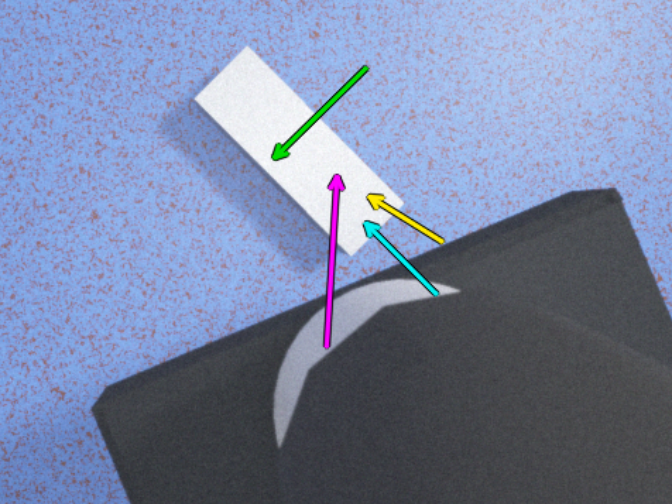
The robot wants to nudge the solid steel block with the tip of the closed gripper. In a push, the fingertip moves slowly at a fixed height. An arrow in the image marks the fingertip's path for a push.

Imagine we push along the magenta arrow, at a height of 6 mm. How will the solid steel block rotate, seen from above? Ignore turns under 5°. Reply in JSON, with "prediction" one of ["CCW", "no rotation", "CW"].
{"prediction": "CCW"}
